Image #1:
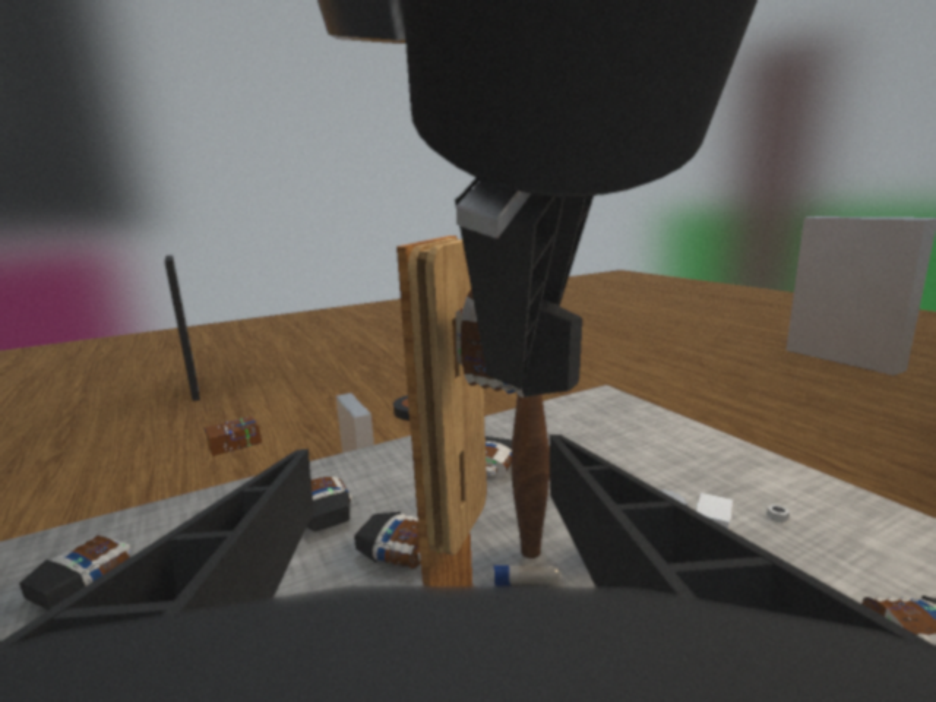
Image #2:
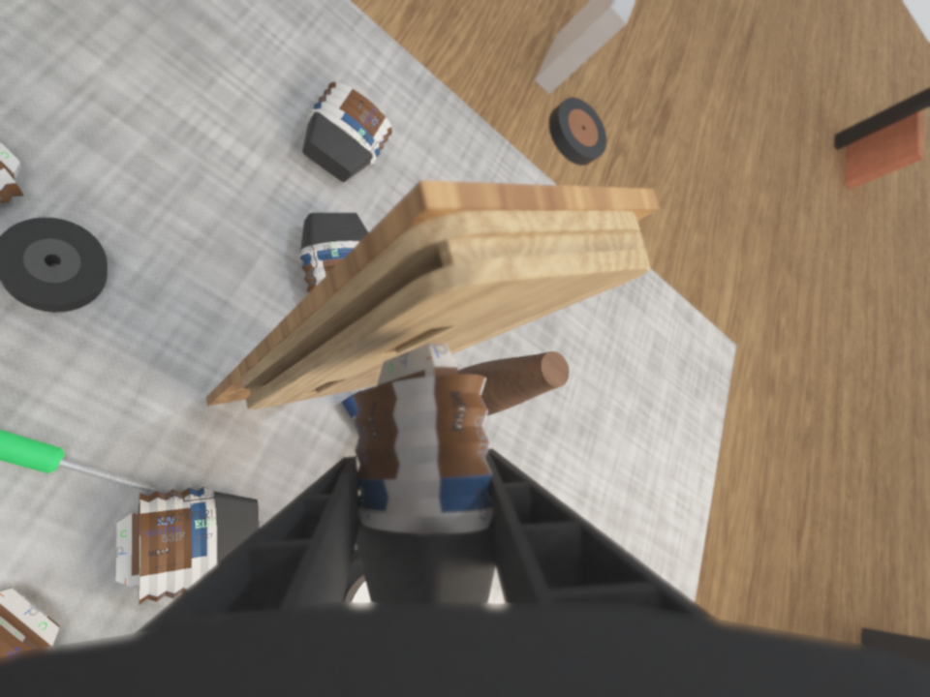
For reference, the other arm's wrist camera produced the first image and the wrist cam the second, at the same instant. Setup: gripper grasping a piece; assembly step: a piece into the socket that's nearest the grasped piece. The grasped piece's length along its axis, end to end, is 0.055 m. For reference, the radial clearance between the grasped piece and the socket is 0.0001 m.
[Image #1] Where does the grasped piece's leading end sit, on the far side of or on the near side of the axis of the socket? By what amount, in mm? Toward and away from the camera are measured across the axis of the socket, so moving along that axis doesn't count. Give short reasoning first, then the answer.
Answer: Image #1: tip at [458, 335], socket at [456, 349]
Image #2: tip at [412, 353], socket at [412, 342]
Let g be the gap along the axis, d the offset away from image #1's camera, and s the offset downward in image #1
s ≈ -6.4 mm
In image #1 it looks 0.7 mm out along the axis: 0.93 g + 0.37 d + 0.01 s = 0.7
In image #2 it looks -0.4 mm across the axis (right is positive): 0.69 d - 0.72 s = -0.4
Solving: g = 3.7 mm, d = -7.3 mm
Answer: Near side, 7.3 mm
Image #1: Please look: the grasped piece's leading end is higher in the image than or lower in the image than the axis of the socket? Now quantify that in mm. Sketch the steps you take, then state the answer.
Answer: Tip at [458, 335], socket at [456, 349]
Gap along the axis ≈ 3.8 mm
Pushed straight in, it lands at [451, 334]
Its miss has a component of 13.8 px toward the top of the picture
Scale that way ≈ 2.17 px/mm
Offset = 13.8 / 2.17 = 6.4 mm
Answer: Higher, 6.4 mm
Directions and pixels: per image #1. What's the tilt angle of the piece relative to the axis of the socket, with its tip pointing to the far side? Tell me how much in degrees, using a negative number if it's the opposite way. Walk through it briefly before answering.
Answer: If it were straight, the piece would be seen about 68° from end-on
It's seen about 58° from end-on
Its tail end leans 68 - 58 = 10° to the near side, so its tip points to the far side
Answer: 10
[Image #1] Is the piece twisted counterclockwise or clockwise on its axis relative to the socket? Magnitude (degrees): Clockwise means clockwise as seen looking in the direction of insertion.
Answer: Counterclockwise, 1°
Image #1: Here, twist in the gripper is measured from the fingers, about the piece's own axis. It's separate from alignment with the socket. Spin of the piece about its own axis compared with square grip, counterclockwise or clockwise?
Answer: Clockwise
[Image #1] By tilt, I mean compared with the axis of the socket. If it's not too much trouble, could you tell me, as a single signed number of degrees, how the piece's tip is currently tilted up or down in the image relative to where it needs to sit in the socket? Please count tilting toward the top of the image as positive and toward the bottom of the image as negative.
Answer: +5°
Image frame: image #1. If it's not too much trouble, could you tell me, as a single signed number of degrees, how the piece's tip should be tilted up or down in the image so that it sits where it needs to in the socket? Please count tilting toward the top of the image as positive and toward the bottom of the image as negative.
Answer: -5°
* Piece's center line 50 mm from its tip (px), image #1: [563, 352]
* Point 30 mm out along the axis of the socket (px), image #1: [518, 353]
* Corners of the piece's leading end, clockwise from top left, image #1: [455, 311], [460, 309], [461, 358], [456, 360]
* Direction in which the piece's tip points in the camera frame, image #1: [-0.85, -0.15, 0.51]
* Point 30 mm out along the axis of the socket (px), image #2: [441, 464]
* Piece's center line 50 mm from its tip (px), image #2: [423, 588]
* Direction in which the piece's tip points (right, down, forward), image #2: [-0.06, -0.98, 0.17]
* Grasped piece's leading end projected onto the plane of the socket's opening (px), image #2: [408, 337]
